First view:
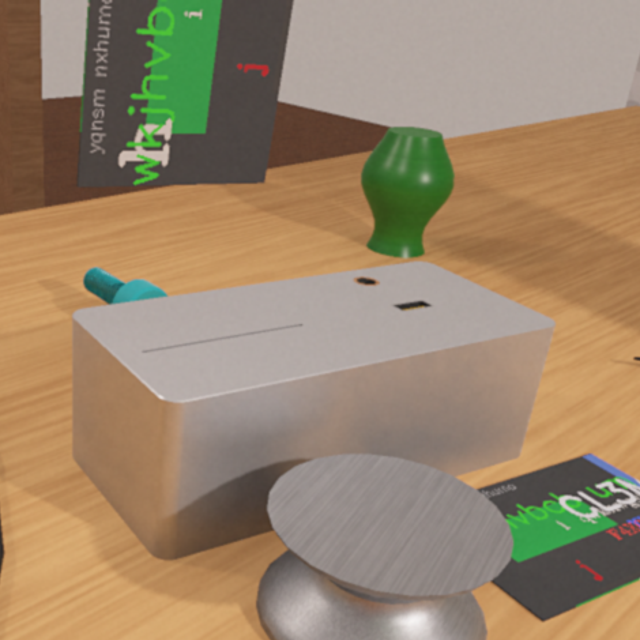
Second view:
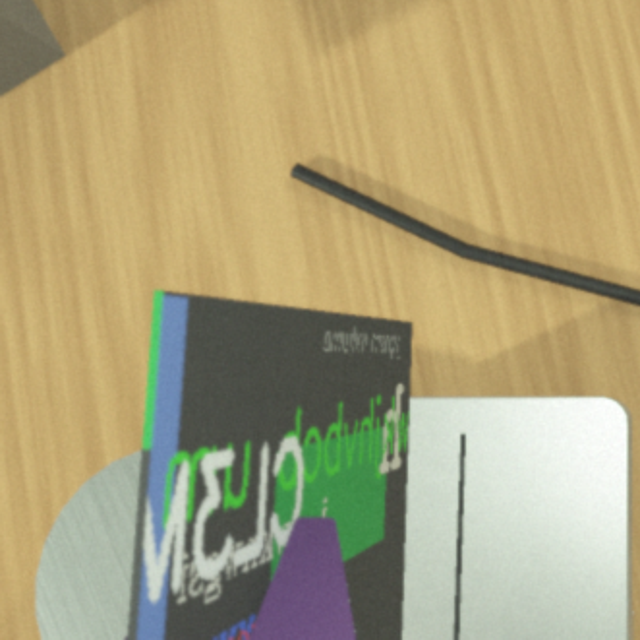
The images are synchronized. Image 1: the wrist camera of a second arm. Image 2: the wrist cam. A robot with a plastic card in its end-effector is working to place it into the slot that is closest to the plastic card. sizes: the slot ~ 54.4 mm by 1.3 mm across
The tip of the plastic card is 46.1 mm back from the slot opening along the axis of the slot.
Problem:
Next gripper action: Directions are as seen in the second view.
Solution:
Tilt the plastic card's rear end 2 deg to the right and 3 deg toward the top of the picture, pivoting on its tip. Move the plastic card 1.3 mm to the right and 20.0 mm toward the bottom of the picture. Then guide it straight in.
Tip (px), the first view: (175,185)
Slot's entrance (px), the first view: (226,337)
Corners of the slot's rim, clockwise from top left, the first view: (144,350), (298,324), (300,325), (146,352)
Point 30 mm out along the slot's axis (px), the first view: (234,237)
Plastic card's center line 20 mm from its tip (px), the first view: (184,103)
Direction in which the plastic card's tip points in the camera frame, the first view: [-0.13, 0.87, 0.47]
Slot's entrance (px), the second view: (458,569)
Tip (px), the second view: (405,484)
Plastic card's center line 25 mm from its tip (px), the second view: (358,505)
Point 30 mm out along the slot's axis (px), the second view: (428,594)
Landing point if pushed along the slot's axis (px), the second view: (456,468)
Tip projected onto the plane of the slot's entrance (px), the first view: (167,349)
